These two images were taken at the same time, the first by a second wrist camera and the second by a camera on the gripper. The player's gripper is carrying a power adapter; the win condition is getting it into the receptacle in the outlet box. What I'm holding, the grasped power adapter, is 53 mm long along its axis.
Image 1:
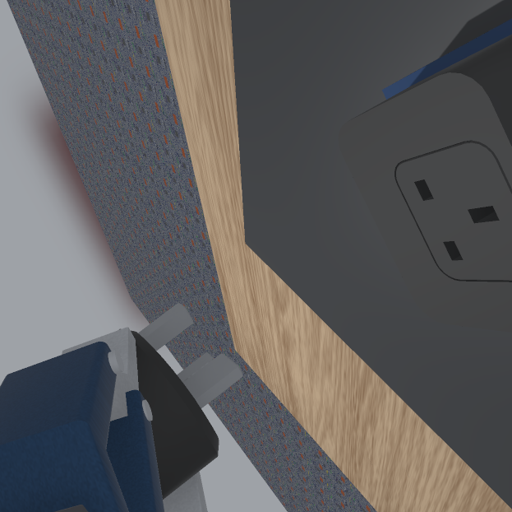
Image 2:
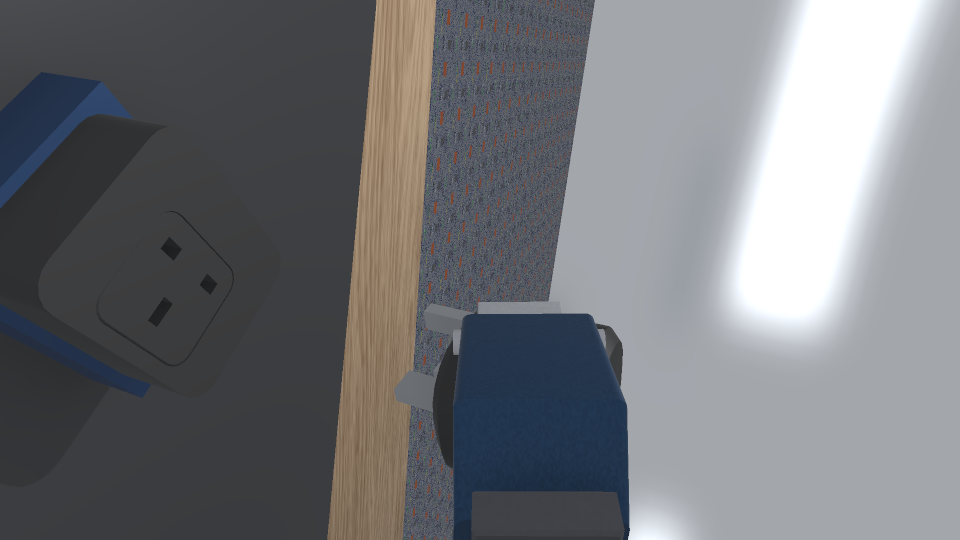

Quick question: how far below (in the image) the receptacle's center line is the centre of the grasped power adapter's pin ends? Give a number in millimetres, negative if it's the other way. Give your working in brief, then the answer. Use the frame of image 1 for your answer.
Tip at (218, 351), receptacle at (462, 217)
Gap along the axis ≈ 85.5 mm
Pushed straight in, it lands at (461, 210)
Its miss has a component of 6.3 px up in the image
Scale that way ≈ 3.43 px/mm
Offset = 6.3 / 3.43 = 1.8 mm
Final answer: -1.8

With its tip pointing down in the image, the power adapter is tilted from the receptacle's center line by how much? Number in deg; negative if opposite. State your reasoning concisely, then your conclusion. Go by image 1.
Tip at (218, 351)
20 mm back along its center line: (163, 393)
If it were straight, that would be at (159, 385)
The difference has a component of 8.8 px down in the image
At about 3.56 px/mm, that's 8.8 / 3.56 = 2.5 mm
Its back end leans asin(2.5 / 20) = 7° that way, so its tip points up in the image
Final answer: -7

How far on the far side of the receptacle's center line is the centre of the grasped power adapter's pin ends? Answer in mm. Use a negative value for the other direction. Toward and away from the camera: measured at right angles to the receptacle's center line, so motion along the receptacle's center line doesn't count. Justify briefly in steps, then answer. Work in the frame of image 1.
Image 1: tip at (218, 351), receptacle at (462, 217)
Image 2: tip at (415, 366), receptacle at (174, 291)
Let g be the gap along the axis, d the offset away from image 1's camera, and s the offset downward in image 1
s ≈ -1.8 mm
In image 1 it looks 66.8 mm out along the axis: 0.79 g + 0.61 d = 66.8
In image 2 it looks 1.6 mm across the axis (down is positive): -1.0 d - 0.02 s = 1.6
Solving: g = 85.8 mm, d = -1.6 mm
Final answer: -1.6

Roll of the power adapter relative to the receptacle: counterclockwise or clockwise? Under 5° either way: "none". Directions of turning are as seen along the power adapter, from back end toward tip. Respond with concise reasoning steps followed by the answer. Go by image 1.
Across its tip, its midline runs from (199, 317) to (235, 382)
Matched to the receptacle, that would run from (190, 312) to (245, 389)
So it's rolled about 24° clockwise
Final answer: Clockwise
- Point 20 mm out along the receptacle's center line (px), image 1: (407, 249)
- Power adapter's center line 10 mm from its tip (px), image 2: (447, 375)
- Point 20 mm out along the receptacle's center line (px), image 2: (224, 306)
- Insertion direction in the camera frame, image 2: [-0.93, -0.21, 0.29]
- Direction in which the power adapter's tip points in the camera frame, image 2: [-0.90, -0.17, 0.41]
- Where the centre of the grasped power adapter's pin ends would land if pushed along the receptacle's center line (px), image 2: (176, 297)

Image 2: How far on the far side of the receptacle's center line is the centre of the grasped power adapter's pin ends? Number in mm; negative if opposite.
1.8
